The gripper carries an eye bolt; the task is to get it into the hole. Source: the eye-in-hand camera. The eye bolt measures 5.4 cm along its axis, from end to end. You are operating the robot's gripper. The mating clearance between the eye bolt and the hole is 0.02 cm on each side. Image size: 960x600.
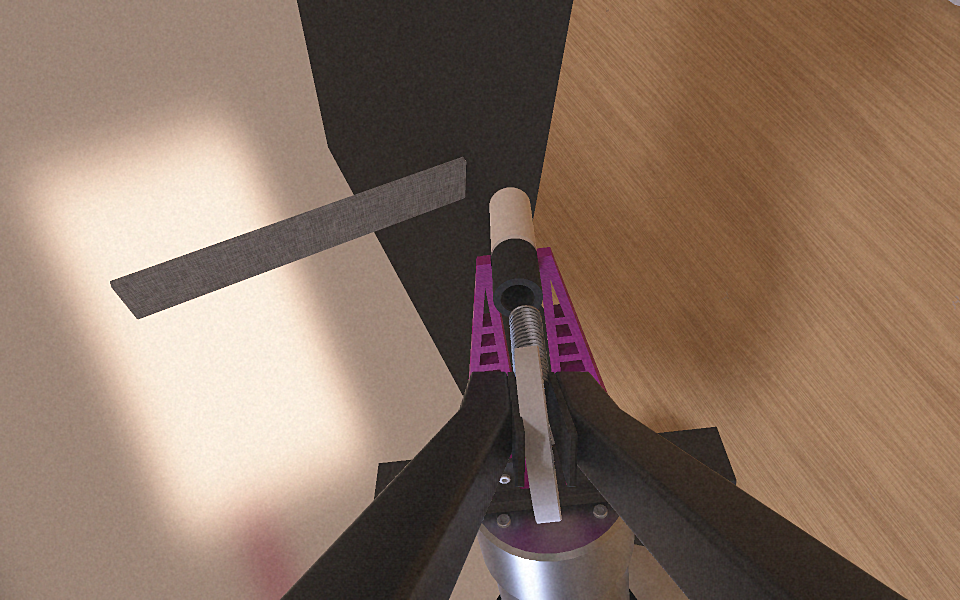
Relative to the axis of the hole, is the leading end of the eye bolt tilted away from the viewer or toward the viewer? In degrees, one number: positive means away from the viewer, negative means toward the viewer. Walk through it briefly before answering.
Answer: If it were straight, the eye bolt would be seen about 39° from end-on
It's seen about 39° from end-on
Its back end leans 39 - 39 = 0°
=> 0
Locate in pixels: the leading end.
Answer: x=525, y=317
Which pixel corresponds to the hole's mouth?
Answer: x=518, y=298
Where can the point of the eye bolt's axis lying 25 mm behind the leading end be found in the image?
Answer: x=533, y=390
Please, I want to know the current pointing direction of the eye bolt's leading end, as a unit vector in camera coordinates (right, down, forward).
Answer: [-0.02, -0.61, 0.79]
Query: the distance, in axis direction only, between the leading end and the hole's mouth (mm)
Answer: 8.8
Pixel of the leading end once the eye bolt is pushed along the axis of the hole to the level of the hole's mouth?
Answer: x=522, y=295
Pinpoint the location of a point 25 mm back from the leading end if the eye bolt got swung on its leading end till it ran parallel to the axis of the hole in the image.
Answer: x=532, y=390
